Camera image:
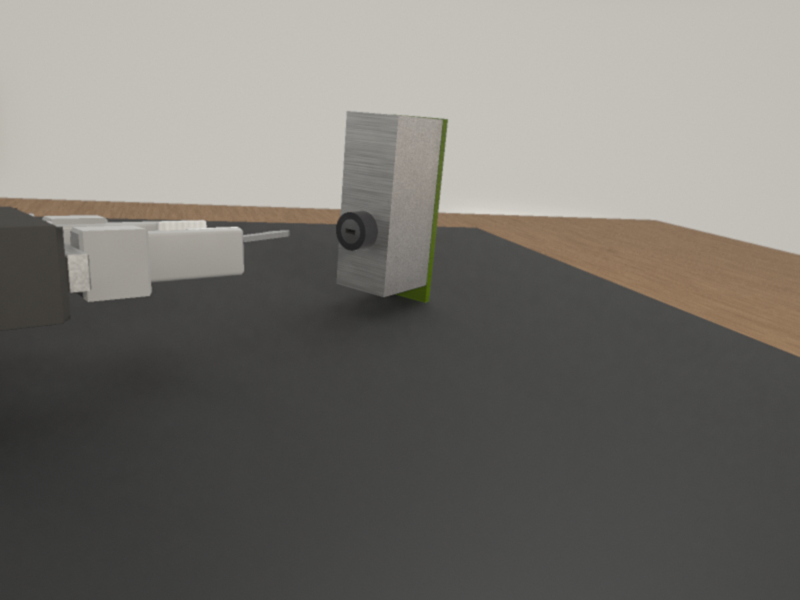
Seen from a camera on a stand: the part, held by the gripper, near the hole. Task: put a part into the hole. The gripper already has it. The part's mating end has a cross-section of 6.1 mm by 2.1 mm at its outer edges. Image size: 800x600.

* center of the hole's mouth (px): (350, 231)
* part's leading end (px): (288, 232)
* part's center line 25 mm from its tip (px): (243, 238)
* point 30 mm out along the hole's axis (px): (307, 237)
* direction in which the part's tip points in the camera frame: [0.58, -0.18, 0.79]
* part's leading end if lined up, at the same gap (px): (292, 239)
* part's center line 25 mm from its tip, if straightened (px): (243, 238)
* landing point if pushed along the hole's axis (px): (346, 225)
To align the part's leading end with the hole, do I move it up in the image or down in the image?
down
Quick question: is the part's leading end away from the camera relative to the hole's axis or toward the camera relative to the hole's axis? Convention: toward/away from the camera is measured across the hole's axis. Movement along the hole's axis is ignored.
away
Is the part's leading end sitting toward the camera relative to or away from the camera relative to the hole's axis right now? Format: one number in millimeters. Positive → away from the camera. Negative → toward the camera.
+2
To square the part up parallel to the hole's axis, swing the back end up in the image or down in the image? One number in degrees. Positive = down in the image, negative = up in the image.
0
